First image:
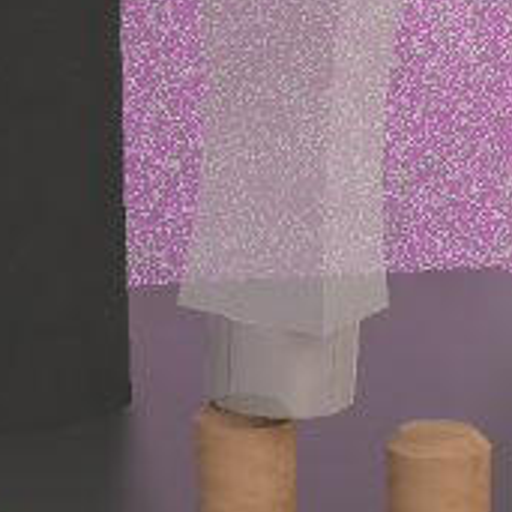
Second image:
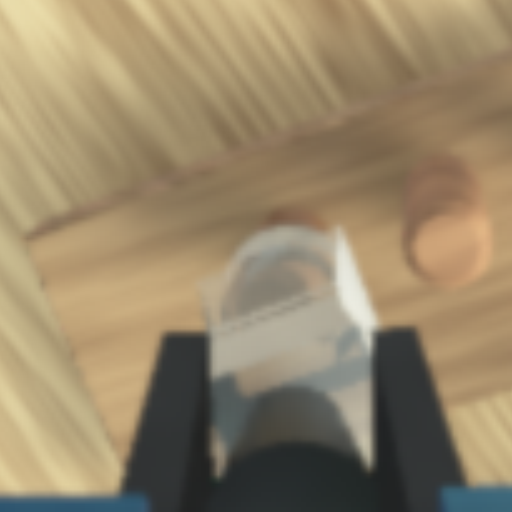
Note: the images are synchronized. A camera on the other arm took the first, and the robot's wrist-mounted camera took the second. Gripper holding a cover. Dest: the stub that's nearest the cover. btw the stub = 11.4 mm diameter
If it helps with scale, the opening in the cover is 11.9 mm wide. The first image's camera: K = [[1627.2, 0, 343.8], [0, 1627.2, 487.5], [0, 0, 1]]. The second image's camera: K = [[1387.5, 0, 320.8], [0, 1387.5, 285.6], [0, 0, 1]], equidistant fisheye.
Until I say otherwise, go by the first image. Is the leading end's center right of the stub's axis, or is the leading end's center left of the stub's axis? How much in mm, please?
4.0 mm right
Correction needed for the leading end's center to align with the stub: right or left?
Left
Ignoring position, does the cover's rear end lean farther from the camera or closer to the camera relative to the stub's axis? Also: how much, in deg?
4 deg closer
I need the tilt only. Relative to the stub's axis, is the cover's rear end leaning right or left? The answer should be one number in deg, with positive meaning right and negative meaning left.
4
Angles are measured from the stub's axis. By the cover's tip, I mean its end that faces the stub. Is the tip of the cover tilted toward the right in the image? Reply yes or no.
no
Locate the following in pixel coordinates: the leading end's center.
[279, 395]
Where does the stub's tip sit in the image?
[243, 402]
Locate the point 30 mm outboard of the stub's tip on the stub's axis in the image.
[238, 132]
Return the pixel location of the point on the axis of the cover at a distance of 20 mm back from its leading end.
[289, 220]
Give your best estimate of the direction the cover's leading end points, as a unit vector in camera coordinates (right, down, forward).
[-0.07, 0.93, 0.37]
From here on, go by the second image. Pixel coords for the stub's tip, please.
[268, 310]
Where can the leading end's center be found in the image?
[290, 291]
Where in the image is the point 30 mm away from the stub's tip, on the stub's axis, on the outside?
[238, 387]
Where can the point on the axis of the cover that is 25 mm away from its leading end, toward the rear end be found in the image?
[292, 350]
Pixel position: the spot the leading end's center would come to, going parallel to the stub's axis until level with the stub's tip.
[291, 289]
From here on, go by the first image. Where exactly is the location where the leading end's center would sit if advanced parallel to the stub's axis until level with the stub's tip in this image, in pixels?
[279, 403]
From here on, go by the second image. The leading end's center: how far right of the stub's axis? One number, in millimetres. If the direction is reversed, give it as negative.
1.8
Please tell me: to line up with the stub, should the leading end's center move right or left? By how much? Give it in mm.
1.8 mm left
